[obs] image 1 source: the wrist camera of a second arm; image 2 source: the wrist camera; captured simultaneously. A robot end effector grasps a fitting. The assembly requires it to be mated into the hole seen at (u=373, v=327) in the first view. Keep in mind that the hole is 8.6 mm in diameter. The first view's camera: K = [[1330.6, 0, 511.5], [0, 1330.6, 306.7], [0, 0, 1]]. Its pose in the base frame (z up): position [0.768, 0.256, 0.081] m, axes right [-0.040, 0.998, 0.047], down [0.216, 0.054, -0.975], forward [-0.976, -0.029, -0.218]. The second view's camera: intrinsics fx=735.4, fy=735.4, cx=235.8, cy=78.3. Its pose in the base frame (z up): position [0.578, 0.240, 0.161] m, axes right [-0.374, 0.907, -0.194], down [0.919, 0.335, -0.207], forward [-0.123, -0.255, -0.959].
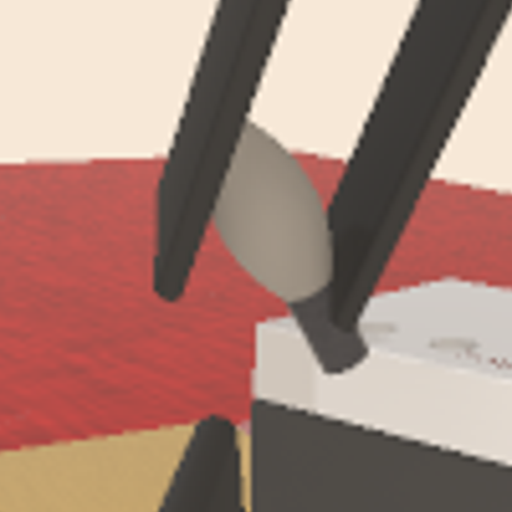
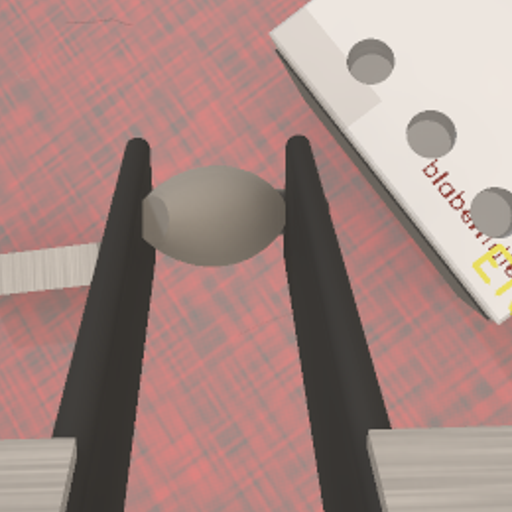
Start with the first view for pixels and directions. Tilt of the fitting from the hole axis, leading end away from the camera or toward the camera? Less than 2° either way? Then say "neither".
Away

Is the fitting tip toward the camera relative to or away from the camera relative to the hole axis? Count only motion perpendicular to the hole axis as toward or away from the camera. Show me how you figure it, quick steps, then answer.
The first view: leading end at (346, 360), hole at (373, 327)
The second view: leading end at (312, 210), hole at (370, 61)
Let g be the gap along the axis, d the offset away from the first view's camera, and s the offset to the right in the first view
s ≈ -4.2 mm
In the first view it looks -5.0 mm out along the axis: 0.97 g + 0.24 d = -5.0
In the second view it looks -25.2 mm out along the axis: 0.23 g + 0.93 d - 0.27 s = -25.2
Solving: g = 2.0 mm, d = -28.8 mm
=> Toward

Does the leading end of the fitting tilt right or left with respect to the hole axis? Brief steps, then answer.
Leading end at (346, 360)
30 mm back along its center line: (253, 184)
If it were straight, that would be at (350, 158)
The difference has a component of 94.8 px left
At about 7.17 px/mm, that's 94.8 / 7.17 = 13.2 mm
Its top leans asin(13.2 / 30) = 26° that way, so its leading end points right
=> Right

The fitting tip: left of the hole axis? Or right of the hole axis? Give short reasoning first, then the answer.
Leading end at (346, 360), hole at (373, 327)
Gap along the axis ≈ 1.9 mm
Pushed straight in, it lands at (346, 372)
Its miss has a component of 26.6 px left
Scale that way ≈ 6.32 px/mm
Offset = 26.6 / 6.32 = 4.2 mm
=> Left

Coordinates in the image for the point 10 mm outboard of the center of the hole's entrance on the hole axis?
(375, 269)

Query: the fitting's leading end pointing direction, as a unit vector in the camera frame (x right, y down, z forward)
[0.38, 0.83, 0.41]

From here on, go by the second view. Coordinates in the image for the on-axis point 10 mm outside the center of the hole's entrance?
(369, 47)

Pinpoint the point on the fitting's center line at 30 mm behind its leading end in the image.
(197, 216)

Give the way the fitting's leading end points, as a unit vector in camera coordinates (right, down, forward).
[0.63, 0.11, 0.77]

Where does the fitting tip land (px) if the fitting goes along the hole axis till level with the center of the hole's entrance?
(313, 210)

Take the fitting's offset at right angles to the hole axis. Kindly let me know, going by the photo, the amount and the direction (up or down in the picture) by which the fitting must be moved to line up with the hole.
Up, 26.8 mm

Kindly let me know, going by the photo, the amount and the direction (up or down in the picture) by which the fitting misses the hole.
Down, 26.8 mm
